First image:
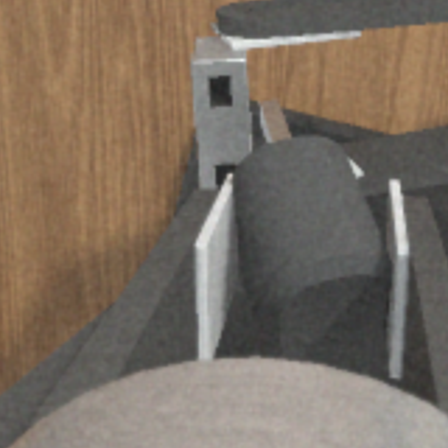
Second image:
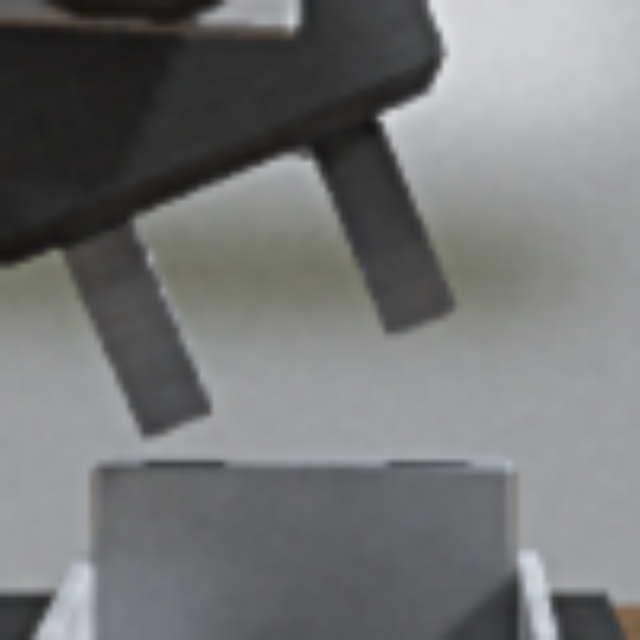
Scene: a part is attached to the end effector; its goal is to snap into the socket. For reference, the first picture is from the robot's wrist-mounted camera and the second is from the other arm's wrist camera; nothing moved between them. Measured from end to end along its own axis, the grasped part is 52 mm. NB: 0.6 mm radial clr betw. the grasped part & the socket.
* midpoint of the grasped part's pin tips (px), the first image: (270, 145)
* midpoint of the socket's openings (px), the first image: (223, 135)
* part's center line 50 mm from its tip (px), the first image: (330, 331)
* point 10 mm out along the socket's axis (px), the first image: (222, 151)
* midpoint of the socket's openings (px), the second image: (308, 461)
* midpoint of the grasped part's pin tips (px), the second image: (301, 373)
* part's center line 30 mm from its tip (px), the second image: (160, 39)
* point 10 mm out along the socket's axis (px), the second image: (308, 350)
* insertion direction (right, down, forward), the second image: [0.00, 1.00, -0.02]
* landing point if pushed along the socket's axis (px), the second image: (301, 468)
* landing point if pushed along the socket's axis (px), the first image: (269, 133)
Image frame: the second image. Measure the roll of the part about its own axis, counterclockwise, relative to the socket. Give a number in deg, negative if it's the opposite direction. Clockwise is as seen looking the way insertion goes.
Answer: 2
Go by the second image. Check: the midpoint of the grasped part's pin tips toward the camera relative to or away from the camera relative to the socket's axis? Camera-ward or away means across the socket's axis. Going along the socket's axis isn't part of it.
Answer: toward
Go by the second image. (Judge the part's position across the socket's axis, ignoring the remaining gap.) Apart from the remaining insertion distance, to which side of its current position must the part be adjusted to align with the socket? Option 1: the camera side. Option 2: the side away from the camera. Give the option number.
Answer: 2
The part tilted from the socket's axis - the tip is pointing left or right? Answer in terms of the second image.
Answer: right
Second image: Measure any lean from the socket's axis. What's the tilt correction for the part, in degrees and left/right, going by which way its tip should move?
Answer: 23° left
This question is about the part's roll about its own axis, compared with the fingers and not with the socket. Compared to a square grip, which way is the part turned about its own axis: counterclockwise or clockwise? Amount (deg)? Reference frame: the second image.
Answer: 0 deg
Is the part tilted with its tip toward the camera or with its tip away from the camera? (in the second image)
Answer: It's tilted 9° with its tip away from the camera.
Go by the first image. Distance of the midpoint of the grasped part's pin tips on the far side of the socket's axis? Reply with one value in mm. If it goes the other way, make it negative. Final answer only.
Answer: 0
